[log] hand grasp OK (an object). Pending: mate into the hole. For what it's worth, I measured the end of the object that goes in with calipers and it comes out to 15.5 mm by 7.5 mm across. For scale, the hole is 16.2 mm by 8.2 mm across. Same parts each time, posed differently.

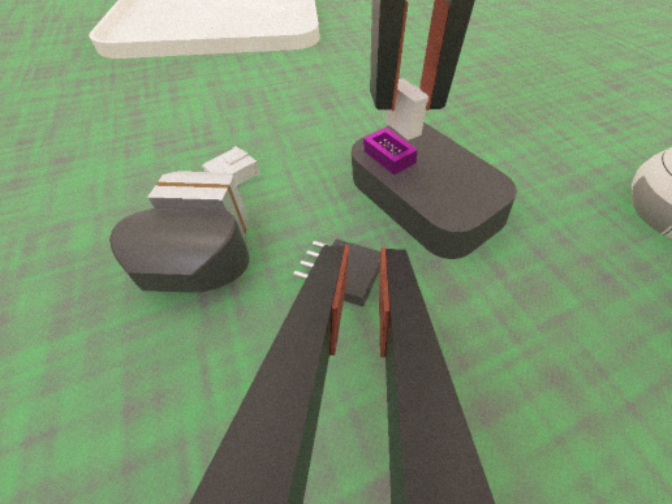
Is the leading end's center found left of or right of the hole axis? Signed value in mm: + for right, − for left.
5

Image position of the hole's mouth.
(390, 143)

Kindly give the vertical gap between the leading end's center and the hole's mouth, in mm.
6 mm

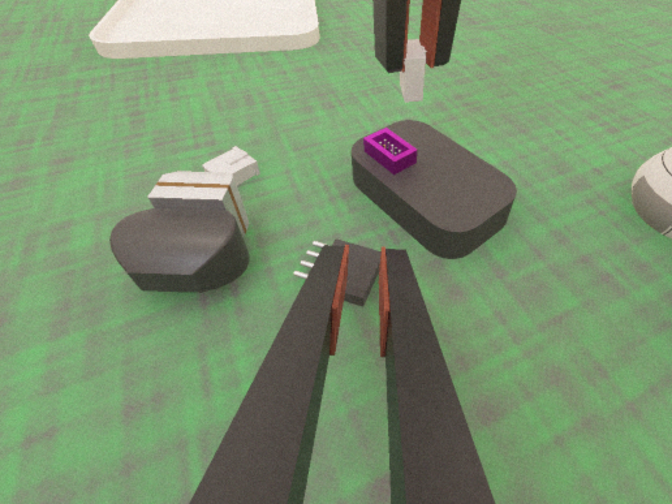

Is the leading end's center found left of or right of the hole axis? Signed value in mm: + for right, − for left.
8

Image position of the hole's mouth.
(390, 143)

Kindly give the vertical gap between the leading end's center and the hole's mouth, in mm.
20 mm

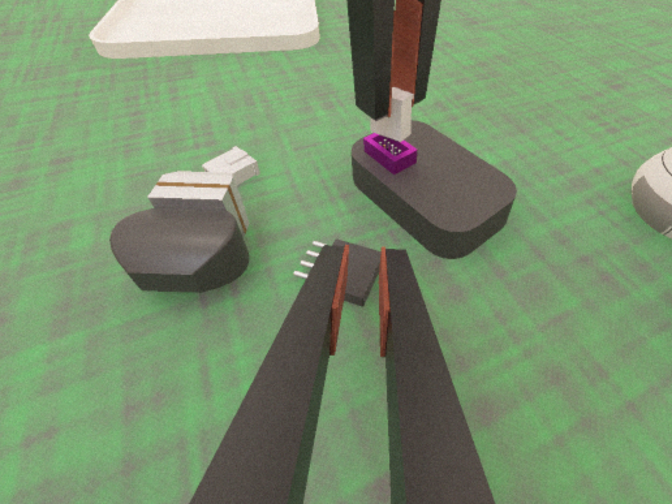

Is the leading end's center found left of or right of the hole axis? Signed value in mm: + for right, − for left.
0

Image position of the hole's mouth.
(390, 143)

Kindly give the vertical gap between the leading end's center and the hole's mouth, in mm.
5 mm

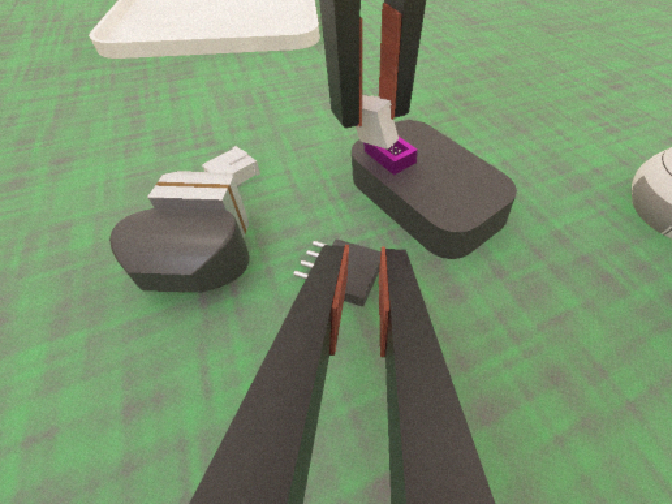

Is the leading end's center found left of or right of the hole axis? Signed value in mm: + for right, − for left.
-5

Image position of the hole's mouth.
(390, 143)

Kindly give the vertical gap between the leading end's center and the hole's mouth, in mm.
4 mm
